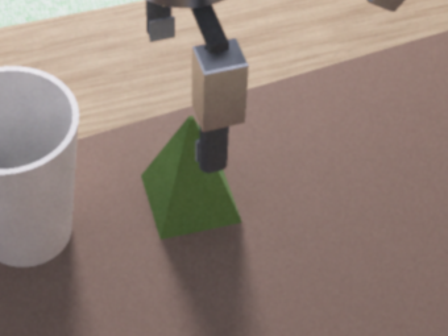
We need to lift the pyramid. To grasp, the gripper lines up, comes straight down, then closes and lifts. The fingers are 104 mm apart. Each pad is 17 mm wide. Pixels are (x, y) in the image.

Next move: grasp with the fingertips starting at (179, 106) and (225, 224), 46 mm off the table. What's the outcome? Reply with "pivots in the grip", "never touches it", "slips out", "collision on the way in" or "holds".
holds
